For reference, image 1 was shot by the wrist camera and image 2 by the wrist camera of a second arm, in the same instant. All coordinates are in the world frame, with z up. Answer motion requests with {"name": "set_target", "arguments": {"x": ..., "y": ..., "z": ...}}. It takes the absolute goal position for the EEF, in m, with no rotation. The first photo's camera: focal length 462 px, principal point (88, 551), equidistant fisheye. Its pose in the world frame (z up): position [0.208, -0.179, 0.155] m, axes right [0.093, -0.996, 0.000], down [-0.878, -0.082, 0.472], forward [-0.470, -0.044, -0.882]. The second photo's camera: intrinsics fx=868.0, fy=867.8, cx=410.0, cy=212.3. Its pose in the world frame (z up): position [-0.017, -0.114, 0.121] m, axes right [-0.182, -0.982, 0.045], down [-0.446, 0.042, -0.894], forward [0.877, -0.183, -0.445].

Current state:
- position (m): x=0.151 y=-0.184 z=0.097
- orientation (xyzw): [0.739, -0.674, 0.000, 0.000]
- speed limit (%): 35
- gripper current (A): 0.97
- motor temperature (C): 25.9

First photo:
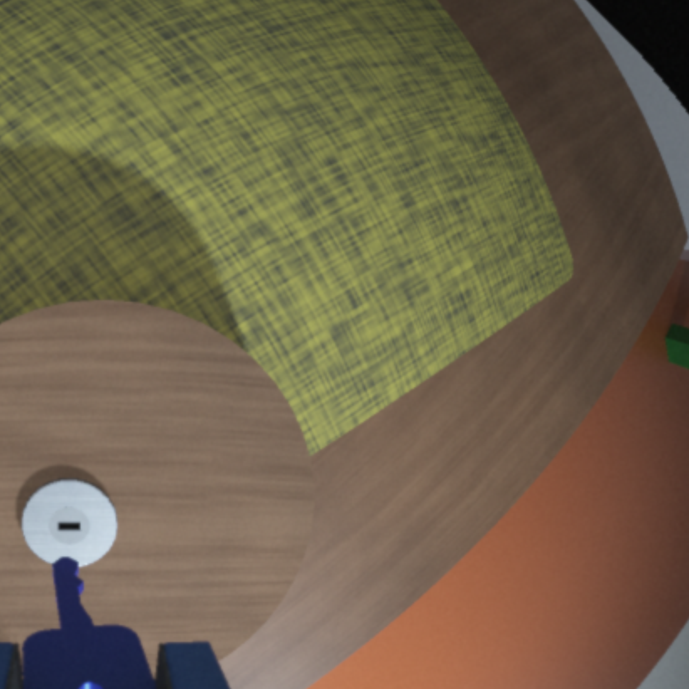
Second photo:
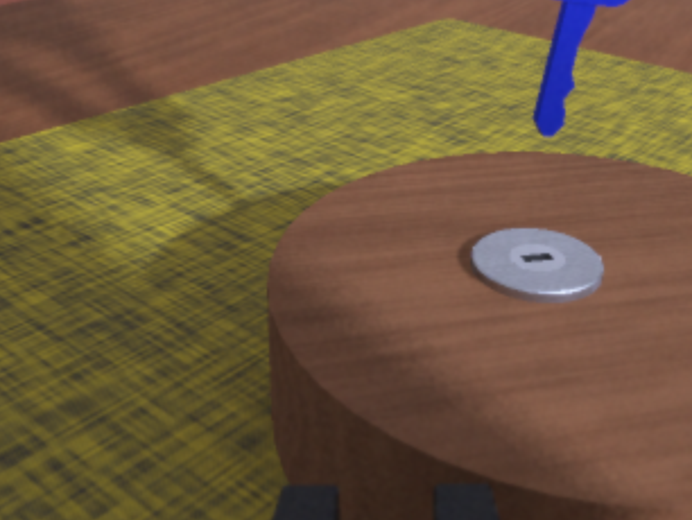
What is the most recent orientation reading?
[0.739, -0.674, 0.000, 0.000]

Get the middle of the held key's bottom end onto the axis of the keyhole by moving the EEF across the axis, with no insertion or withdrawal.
{"name": "set_target", "arguments": {"x": 0.147, "y": -0.184, "z": 0.097}}
